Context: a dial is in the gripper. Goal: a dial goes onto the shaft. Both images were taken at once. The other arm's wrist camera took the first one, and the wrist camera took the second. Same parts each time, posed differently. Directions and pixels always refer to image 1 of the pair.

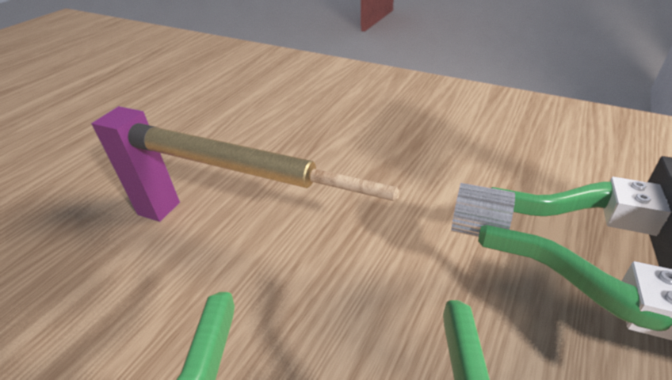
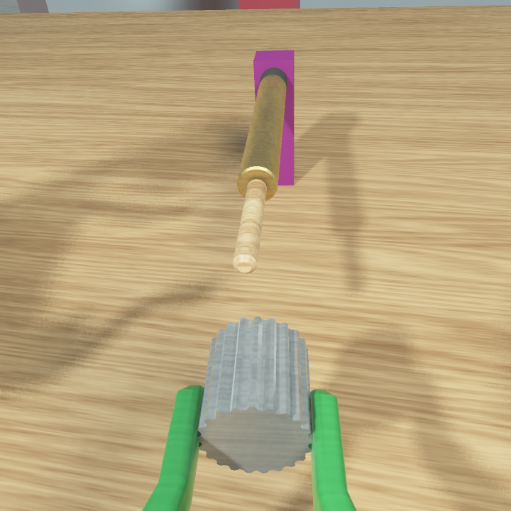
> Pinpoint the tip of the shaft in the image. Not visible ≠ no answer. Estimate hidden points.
(398, 194)
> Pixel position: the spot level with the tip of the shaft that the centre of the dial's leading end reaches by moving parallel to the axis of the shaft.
(401, 194)
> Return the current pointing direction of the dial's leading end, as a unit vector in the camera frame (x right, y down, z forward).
[-0.93, -0.19, 0.30]

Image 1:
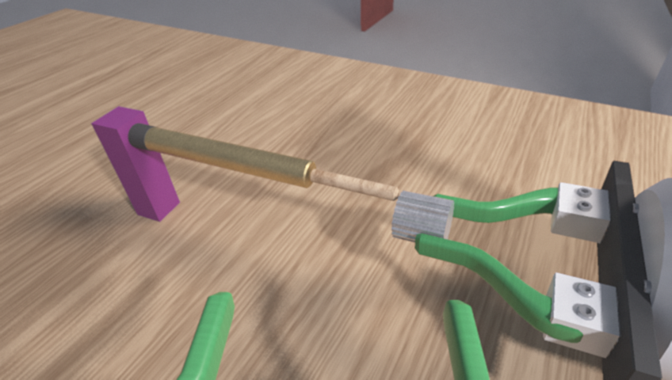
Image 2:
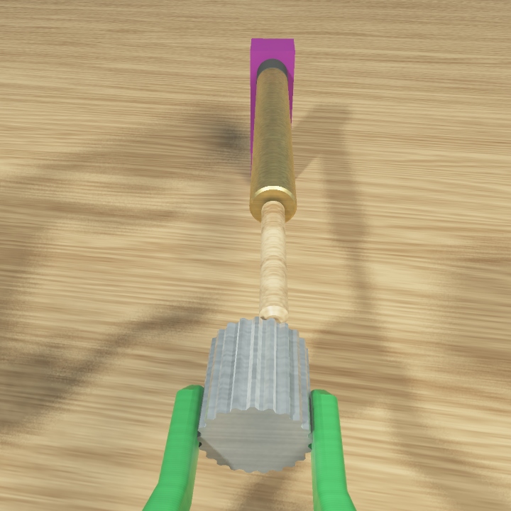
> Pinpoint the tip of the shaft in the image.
(398, 194)
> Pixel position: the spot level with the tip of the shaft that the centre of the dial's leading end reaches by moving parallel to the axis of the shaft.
(395, 213)
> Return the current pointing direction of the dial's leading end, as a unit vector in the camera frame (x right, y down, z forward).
[-0.91, -0.19, 0.37]
